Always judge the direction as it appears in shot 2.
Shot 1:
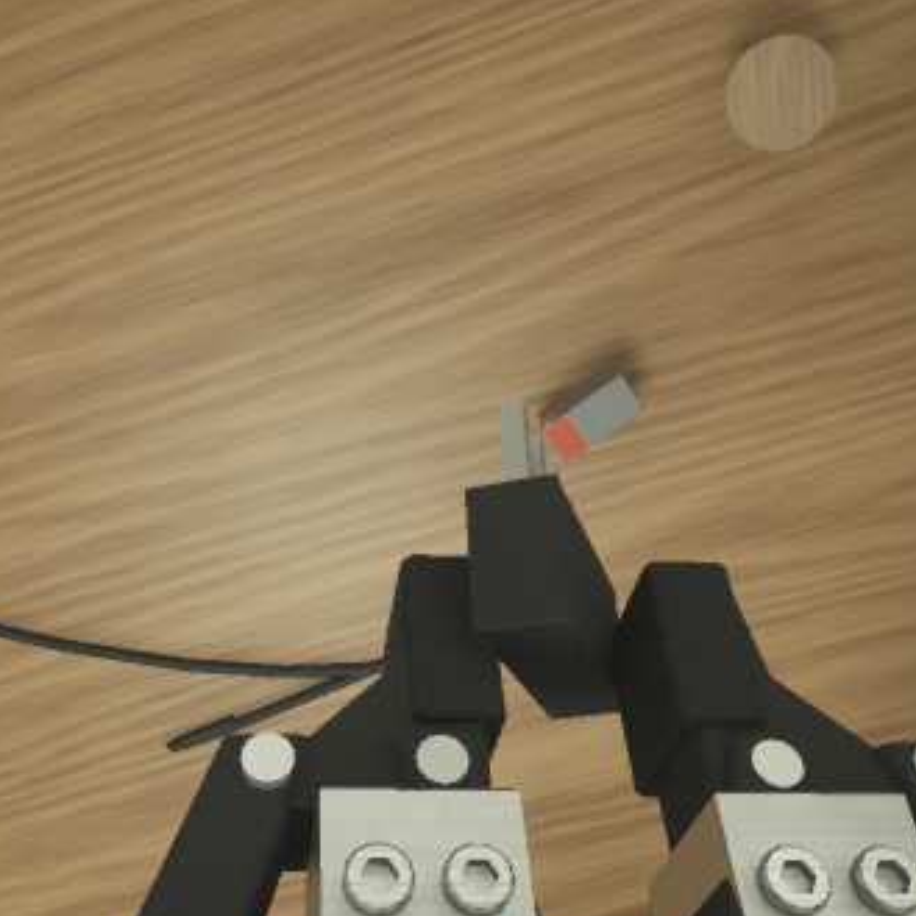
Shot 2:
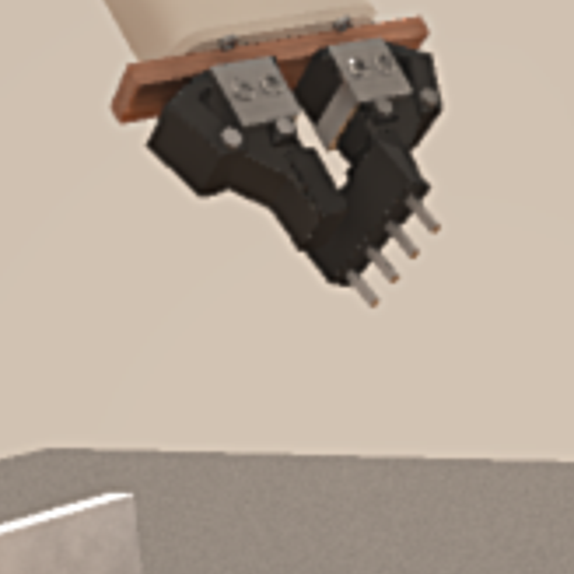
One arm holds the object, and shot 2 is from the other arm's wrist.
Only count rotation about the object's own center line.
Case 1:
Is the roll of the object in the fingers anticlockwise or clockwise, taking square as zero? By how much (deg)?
Clockwise, 26°
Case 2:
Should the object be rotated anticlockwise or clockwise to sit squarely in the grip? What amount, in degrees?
Anticlockwise, 26°
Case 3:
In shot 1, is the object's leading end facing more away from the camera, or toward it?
Away
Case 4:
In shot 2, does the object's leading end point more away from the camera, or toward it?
Toward
